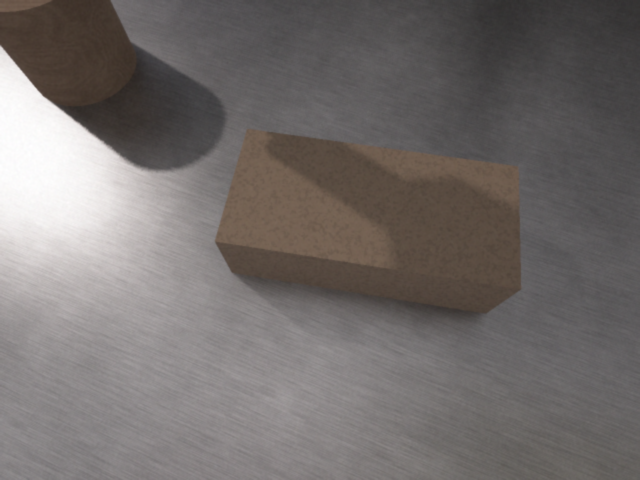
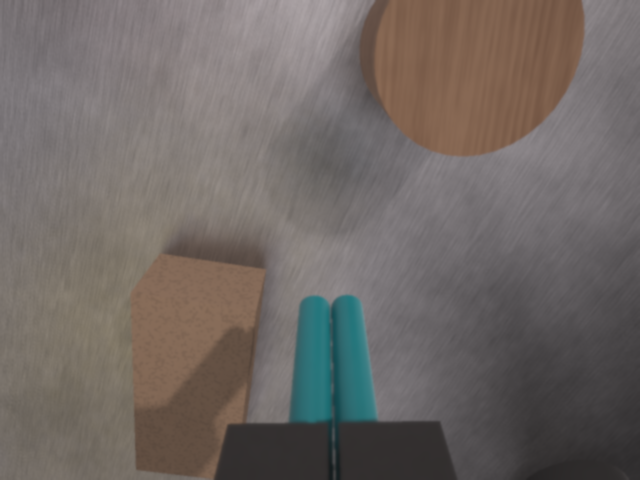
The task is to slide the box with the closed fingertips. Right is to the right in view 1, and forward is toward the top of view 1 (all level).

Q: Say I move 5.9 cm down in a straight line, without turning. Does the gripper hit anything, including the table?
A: No
